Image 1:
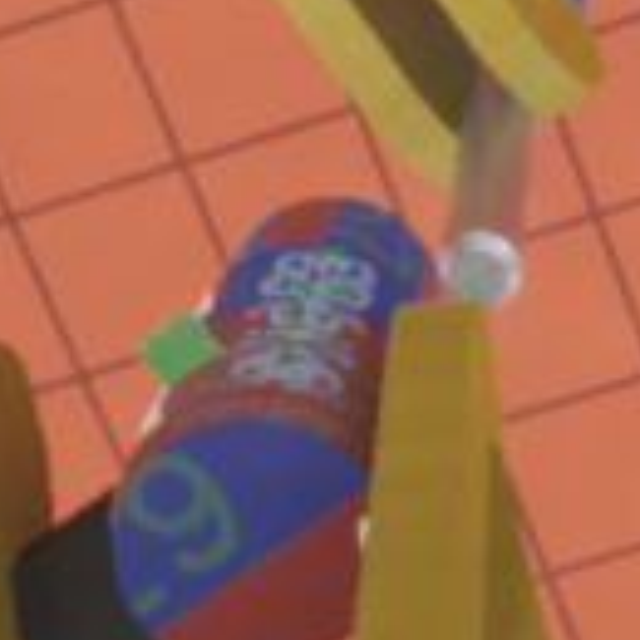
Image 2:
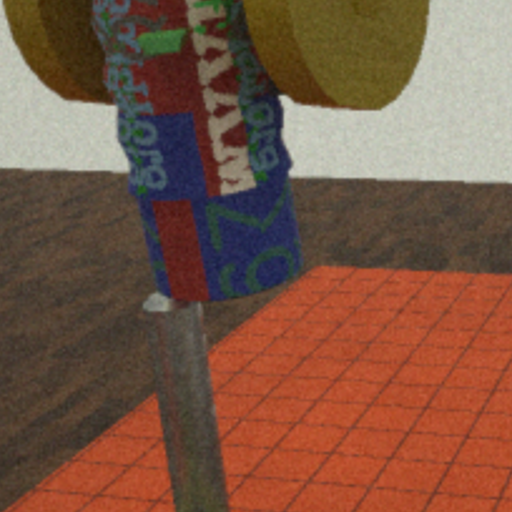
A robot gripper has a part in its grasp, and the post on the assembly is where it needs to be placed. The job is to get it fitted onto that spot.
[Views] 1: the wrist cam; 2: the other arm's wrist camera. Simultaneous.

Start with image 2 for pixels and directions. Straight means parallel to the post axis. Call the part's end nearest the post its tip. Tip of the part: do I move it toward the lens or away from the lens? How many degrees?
Toward the lens, 3°

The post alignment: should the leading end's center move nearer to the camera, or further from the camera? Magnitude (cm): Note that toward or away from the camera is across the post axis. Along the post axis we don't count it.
further, 0.7 cm

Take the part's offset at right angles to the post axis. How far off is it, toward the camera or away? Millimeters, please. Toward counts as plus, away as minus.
+7 mm

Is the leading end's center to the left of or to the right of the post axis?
right

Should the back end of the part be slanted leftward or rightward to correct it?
It should be slanted rightward.
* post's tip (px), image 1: [478, 277]
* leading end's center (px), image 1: [334, 298]
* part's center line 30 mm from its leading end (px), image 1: [266, 503]
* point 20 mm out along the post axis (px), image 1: [458, 420]
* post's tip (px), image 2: [170, 294]
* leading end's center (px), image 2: [230, 275]
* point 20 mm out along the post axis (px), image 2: [142, 110]
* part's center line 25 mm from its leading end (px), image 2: [184, 32]
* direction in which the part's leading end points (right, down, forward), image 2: [0.10, 0.93, 0.35]
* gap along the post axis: 0.3 cm
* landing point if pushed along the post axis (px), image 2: [234, 305]
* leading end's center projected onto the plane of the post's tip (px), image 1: [340, 277]

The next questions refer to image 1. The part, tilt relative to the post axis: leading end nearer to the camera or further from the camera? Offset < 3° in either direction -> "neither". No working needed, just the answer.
further

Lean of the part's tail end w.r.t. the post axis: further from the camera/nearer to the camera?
nearer
